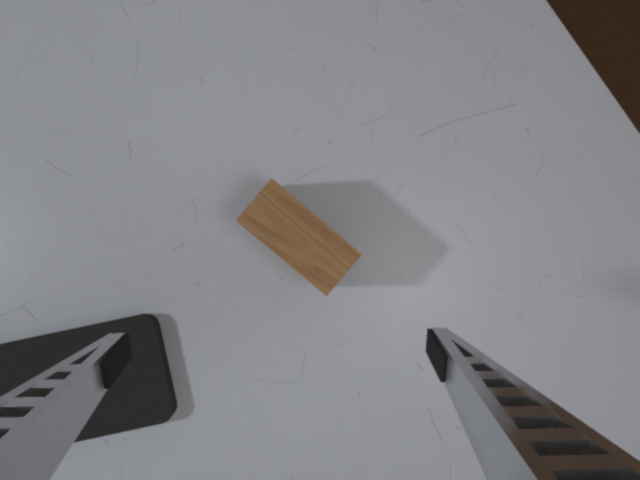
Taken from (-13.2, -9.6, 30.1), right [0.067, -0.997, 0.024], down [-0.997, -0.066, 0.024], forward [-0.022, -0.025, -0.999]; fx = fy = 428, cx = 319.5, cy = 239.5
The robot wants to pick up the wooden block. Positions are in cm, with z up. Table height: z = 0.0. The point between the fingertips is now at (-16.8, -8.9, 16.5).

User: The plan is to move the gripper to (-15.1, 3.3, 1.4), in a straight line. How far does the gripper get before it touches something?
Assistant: All the way
